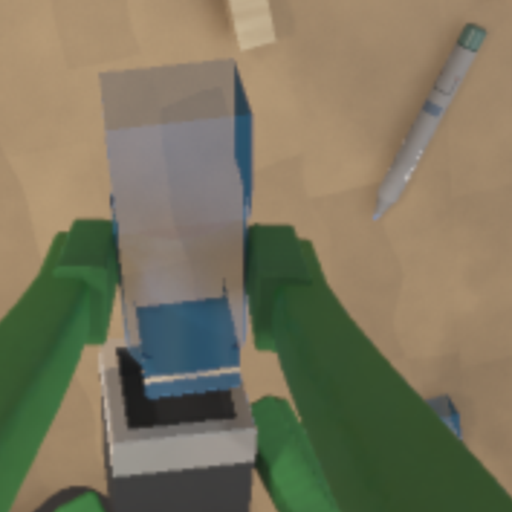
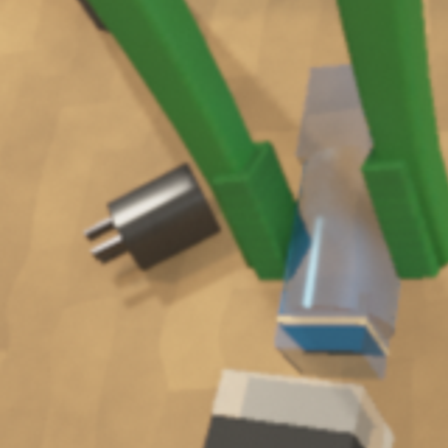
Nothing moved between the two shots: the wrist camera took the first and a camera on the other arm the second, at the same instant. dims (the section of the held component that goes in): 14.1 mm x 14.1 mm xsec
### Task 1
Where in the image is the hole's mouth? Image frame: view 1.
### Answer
(174, 381)
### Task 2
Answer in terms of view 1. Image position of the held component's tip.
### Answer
(186, 357)
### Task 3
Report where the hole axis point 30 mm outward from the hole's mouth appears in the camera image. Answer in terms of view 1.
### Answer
(176, 236)
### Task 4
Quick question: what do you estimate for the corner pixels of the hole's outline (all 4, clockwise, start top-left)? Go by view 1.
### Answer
(118, 349), (214, 340), (233, 416), (130, 427)
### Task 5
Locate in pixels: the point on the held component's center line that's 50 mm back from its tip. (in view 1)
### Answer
(173, 97)
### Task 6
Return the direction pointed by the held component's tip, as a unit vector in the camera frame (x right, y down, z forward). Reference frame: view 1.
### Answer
[0.06, 0.80, 0.59]
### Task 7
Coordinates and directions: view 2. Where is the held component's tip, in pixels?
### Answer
(329, 364)
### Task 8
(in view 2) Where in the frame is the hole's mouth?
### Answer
(312, 402)
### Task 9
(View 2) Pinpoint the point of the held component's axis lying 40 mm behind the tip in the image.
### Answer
(362, 140)
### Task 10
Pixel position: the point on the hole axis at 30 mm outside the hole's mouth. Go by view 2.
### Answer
(352, 234)
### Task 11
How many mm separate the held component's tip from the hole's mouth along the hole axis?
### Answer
6.3 mm
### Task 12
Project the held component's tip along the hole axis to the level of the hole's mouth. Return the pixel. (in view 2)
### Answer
(321, 401)
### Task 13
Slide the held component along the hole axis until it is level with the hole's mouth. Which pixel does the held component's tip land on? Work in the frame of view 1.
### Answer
(186, 385)
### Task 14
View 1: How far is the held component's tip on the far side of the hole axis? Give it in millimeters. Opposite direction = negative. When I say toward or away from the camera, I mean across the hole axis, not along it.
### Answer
-0.8
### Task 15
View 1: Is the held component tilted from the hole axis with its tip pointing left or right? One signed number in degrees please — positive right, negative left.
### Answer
3
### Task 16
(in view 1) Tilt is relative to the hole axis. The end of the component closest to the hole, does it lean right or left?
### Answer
It leans right.
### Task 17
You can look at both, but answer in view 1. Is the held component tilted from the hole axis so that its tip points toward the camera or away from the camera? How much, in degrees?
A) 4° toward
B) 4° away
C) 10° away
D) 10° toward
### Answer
B
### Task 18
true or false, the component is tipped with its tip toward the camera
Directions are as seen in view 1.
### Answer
false
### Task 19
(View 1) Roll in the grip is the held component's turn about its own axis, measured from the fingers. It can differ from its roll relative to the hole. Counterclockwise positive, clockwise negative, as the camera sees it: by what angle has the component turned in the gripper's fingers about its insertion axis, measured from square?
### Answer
9°
